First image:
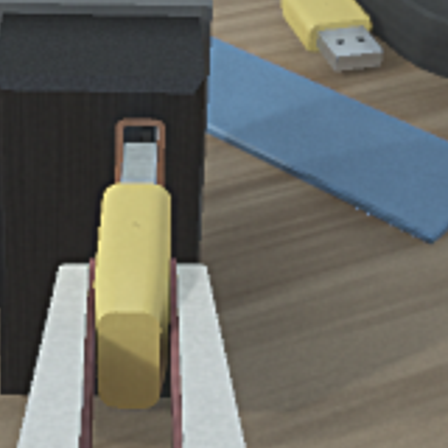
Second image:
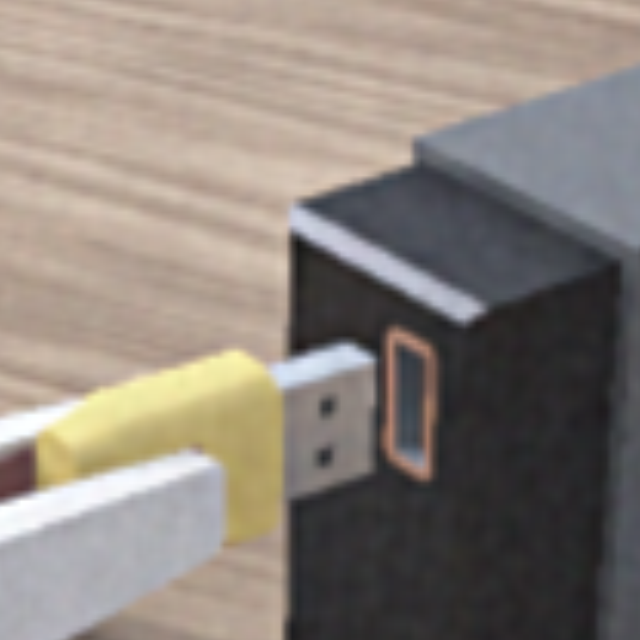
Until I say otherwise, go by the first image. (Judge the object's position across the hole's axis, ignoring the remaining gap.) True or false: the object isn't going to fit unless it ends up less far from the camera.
False
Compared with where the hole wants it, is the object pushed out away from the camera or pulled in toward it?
Pulled in
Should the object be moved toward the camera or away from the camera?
away from the camera
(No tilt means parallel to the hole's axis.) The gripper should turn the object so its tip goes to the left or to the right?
So the tip goes to the left.
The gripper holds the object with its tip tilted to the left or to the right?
The tip is tilted to the right.
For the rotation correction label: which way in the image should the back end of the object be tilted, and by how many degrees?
Right, 2°
